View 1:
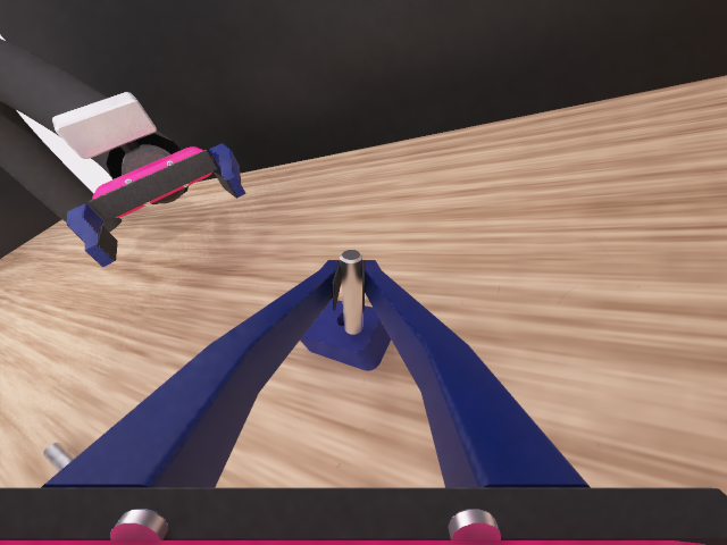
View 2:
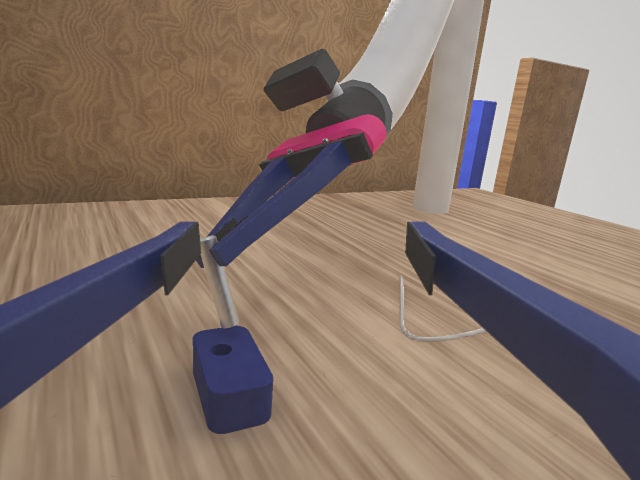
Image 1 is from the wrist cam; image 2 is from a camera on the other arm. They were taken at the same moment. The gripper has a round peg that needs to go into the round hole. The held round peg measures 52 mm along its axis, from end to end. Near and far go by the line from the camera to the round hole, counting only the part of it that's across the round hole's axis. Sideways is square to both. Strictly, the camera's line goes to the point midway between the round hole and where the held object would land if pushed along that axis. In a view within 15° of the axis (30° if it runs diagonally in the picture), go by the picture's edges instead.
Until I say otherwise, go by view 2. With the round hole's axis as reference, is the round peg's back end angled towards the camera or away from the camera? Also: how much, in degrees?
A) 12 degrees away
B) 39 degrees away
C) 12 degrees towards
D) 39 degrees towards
A
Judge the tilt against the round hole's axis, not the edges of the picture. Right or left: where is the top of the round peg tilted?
left
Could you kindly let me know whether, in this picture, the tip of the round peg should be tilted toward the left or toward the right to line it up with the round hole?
The tip should be tilted toward the left.
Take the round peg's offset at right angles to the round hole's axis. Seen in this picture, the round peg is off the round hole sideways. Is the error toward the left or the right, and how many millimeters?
Toward the right, 5 mm
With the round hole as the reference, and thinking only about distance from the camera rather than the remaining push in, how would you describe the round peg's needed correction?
Closer to the camera
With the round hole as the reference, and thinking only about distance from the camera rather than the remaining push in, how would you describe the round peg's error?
Further from the camera than the target
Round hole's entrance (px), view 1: (345,318)
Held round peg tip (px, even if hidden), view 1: (353,328)
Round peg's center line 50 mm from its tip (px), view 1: (351,258)
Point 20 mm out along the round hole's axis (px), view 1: (332,298)
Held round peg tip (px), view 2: (230,326)
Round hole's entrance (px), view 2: (221,349)
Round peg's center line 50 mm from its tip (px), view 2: (207,241)
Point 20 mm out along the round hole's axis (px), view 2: (221,316)
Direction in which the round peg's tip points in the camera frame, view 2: [0.23, 0.96, 0.15]
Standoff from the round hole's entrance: 6 mm
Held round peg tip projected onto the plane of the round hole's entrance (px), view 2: (230,334)
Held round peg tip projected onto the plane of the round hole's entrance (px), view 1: (356,333)
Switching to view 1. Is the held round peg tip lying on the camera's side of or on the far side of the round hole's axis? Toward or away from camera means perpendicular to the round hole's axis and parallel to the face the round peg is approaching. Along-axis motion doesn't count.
Camera's side
